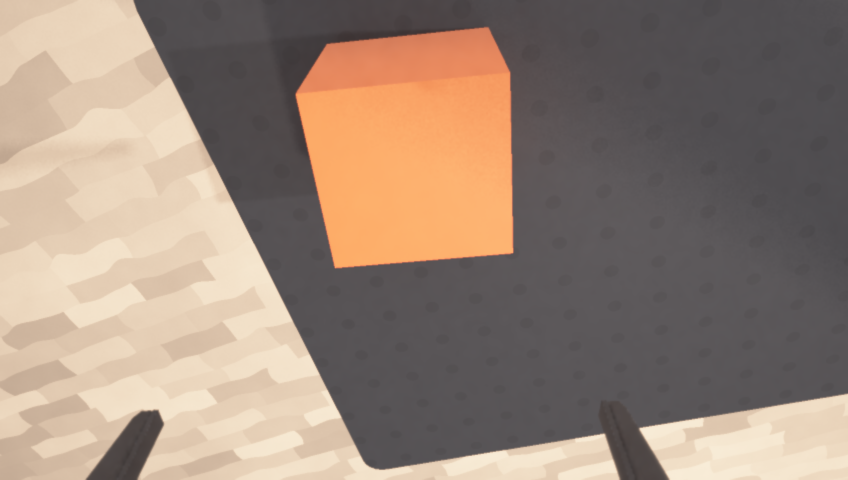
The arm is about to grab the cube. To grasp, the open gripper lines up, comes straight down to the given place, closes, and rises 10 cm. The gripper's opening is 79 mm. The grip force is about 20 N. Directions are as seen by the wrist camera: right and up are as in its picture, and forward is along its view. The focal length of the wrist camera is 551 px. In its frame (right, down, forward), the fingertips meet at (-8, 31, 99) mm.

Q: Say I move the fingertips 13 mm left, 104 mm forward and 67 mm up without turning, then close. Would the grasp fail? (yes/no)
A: yes

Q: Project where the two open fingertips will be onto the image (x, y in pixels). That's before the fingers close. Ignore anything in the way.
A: (260, 143) and (474, 138)

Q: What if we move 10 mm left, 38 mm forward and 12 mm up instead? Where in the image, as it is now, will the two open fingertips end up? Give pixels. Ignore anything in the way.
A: (193, 319) and (510, 312)

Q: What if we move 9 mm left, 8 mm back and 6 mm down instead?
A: (81, 465) and (557, 456)

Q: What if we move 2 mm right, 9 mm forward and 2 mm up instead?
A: (190, 394) and (593, 386)

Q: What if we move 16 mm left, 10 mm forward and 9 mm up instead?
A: (106, 356) and (504, 348)

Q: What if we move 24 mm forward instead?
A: (212, 382) and (565, 374)

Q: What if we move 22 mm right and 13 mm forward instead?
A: (299, 395) and (687, 388)
